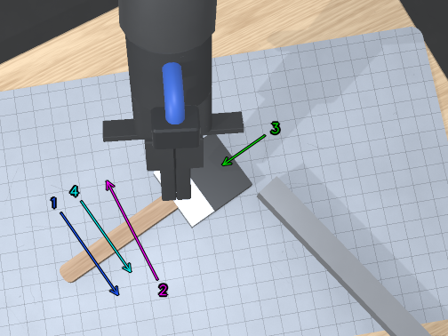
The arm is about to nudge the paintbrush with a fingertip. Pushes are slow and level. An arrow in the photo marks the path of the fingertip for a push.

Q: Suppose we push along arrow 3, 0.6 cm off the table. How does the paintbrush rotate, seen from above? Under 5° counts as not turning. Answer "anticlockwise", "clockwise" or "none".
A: none
